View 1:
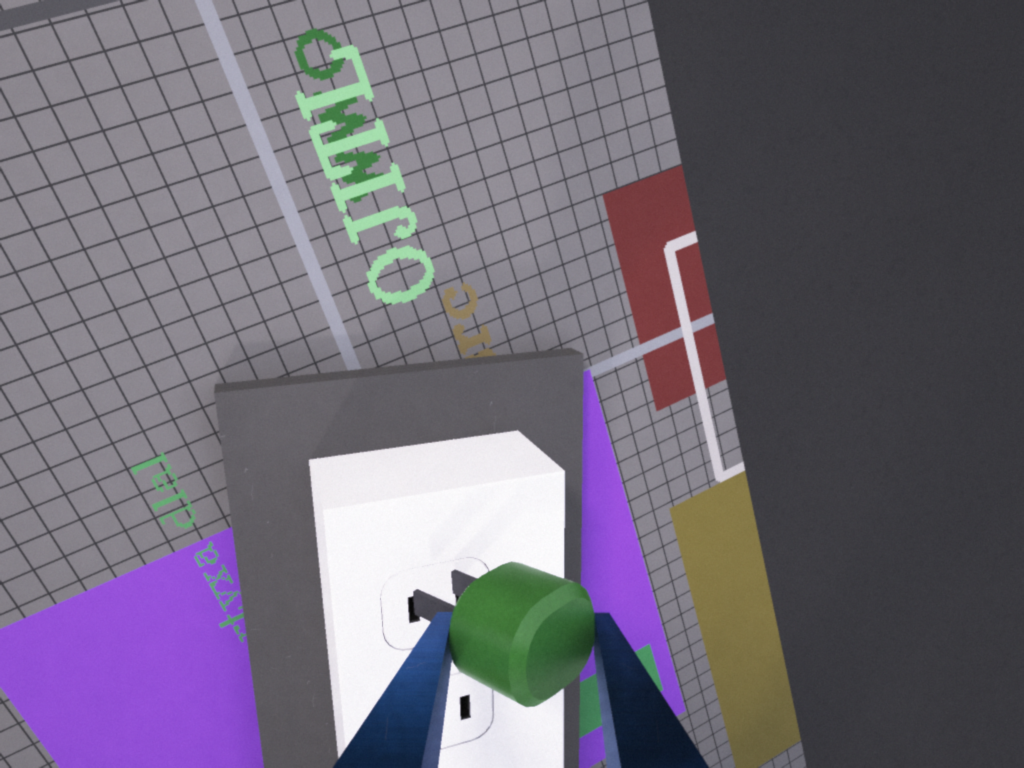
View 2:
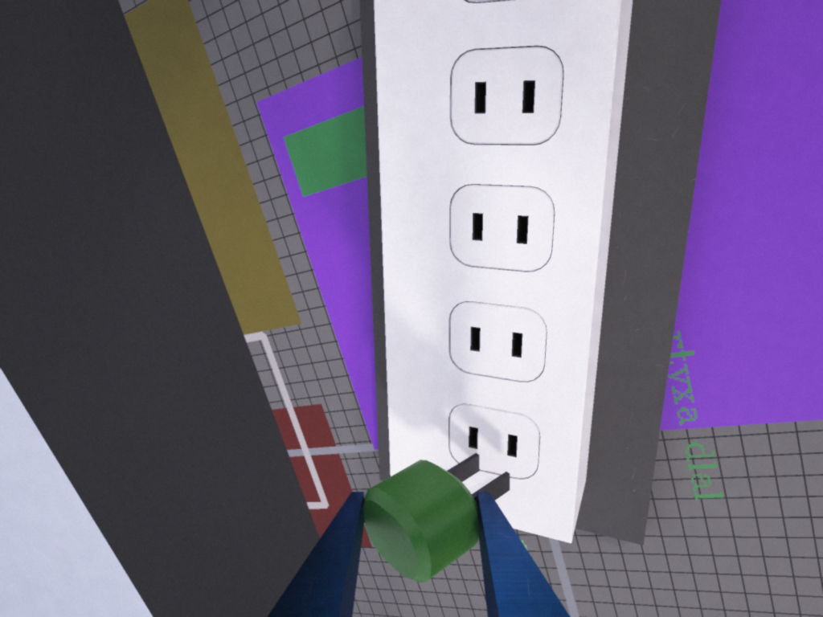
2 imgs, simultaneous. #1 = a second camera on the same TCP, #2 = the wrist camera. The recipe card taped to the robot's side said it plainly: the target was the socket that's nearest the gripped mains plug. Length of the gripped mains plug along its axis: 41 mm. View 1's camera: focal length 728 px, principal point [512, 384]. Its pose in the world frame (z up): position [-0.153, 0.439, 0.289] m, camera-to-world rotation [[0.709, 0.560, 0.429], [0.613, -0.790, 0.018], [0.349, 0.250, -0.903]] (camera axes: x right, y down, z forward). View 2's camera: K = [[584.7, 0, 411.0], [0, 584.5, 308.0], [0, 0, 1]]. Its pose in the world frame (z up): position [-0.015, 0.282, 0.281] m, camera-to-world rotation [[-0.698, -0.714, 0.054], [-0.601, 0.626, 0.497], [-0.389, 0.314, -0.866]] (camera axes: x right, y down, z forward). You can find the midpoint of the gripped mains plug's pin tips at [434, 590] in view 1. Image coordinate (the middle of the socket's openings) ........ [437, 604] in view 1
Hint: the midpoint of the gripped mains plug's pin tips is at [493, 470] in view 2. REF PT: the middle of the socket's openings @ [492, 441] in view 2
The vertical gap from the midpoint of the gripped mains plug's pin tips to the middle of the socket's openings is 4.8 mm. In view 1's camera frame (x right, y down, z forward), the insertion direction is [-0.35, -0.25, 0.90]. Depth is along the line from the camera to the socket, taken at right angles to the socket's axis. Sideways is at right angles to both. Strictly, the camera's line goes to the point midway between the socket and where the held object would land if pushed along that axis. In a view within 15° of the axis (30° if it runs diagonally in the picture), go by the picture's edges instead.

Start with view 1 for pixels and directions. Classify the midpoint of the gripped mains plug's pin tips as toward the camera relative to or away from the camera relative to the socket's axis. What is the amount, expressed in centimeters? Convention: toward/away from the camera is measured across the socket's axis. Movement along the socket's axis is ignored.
Toward, 0.7 cm
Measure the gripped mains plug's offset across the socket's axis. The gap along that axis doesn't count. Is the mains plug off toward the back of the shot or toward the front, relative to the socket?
Toward the front
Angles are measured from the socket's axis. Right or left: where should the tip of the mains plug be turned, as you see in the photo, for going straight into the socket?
right
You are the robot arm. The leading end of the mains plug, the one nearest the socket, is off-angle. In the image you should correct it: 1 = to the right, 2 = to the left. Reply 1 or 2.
1
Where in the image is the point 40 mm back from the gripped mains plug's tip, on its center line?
[557, 645]
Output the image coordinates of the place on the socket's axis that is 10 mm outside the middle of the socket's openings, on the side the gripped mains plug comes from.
[447, 625]
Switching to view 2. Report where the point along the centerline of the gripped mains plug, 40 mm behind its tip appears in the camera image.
[392, 536]
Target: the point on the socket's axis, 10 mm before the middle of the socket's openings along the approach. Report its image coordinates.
[483, 458]
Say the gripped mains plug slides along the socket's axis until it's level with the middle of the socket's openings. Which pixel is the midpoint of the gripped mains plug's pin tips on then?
[497, 462]
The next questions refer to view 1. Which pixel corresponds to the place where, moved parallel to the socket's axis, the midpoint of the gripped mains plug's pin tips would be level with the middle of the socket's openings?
[429, 581]
